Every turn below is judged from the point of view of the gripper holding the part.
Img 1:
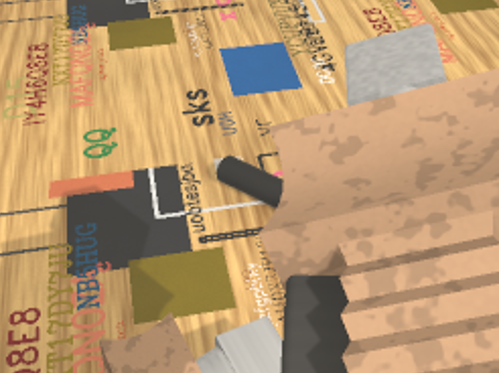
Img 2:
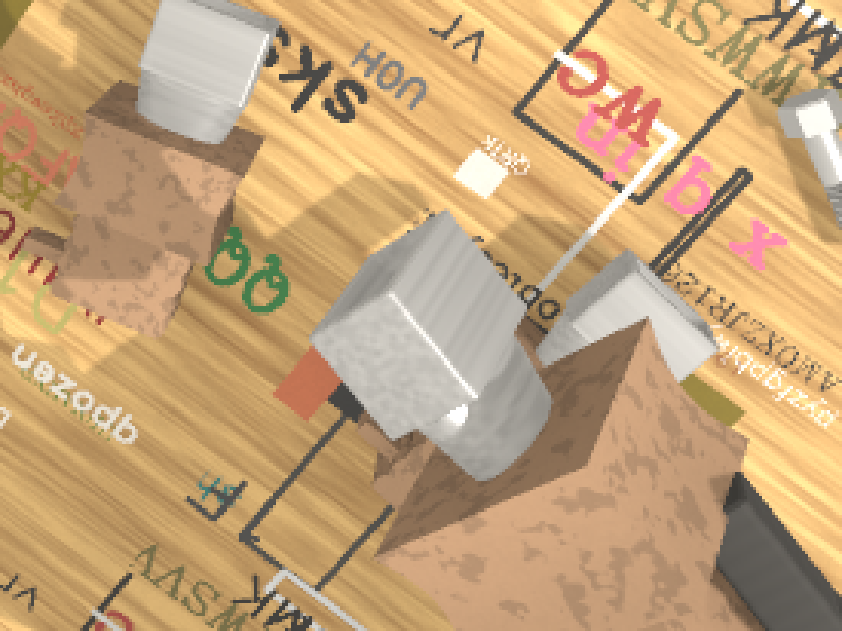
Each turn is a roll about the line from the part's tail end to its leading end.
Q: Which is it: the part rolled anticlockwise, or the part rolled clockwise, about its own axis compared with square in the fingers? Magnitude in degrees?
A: Anticlockwise, 18°
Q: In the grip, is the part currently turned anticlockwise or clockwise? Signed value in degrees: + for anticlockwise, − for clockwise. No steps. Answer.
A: 18
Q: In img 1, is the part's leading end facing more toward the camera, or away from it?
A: Away
